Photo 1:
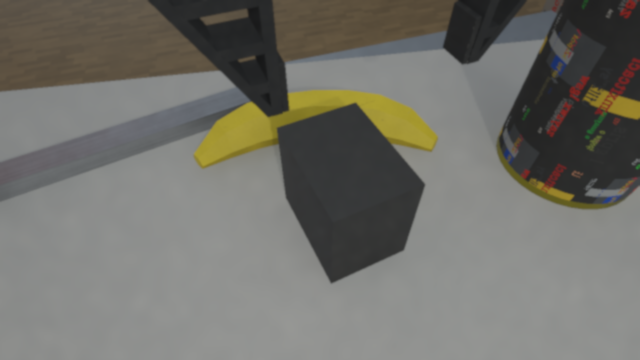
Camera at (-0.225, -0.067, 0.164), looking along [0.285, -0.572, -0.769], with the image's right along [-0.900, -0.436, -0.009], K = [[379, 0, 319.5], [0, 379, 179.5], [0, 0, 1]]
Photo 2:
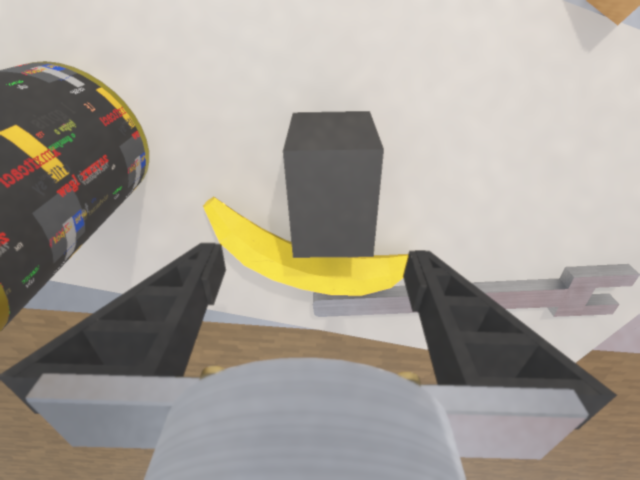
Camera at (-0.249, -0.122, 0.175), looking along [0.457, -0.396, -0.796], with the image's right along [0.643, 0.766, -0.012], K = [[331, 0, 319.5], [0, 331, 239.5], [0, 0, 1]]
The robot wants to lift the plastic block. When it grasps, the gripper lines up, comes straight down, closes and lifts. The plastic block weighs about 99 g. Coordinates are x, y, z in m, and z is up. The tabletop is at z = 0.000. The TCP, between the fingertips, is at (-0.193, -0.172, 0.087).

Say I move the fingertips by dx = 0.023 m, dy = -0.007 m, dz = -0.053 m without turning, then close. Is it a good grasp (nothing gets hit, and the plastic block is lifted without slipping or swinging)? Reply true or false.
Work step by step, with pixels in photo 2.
Open fingertips: (275, 222) and (397, 226)
Their height above the table: 0.034 m
Way in: clear.
The fingers overlap it by 0.017 m from their tips.
Width at the pads: 0.039 m
Once gripped, the pads press on it about 5° from head-on.
Weight: about 99 g
Center of mass: (332, 182), 0.020 m horizontally from the middle of where it's gripped
The pads can hold that.
Answer: true

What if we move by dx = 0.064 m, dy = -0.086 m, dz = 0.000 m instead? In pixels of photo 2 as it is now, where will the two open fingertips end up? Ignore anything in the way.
(212, 405) and (328, 408)

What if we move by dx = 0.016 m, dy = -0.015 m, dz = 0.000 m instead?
(232, 299) and (394, 305)
